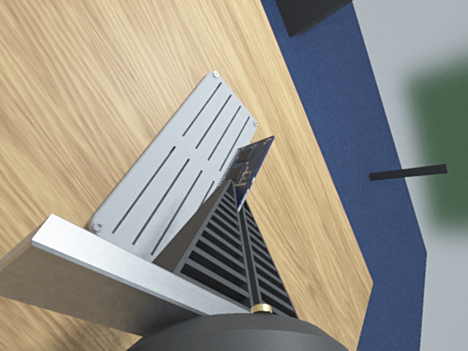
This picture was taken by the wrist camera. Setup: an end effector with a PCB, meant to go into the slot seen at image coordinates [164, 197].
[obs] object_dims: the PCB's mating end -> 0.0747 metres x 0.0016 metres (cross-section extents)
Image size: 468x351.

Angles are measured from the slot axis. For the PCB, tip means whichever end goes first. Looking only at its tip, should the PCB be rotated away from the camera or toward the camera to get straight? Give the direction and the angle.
Toward the camera, 8°

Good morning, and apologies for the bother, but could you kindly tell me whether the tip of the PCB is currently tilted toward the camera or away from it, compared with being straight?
Away

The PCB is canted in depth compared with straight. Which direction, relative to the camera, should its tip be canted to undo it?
Toward the camera

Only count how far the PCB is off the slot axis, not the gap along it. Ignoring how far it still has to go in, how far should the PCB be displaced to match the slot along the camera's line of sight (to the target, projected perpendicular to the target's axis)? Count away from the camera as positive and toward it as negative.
-11 mm

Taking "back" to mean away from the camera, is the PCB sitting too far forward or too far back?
too far back

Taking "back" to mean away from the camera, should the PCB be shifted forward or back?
forward

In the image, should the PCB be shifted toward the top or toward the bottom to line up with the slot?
Toward the top
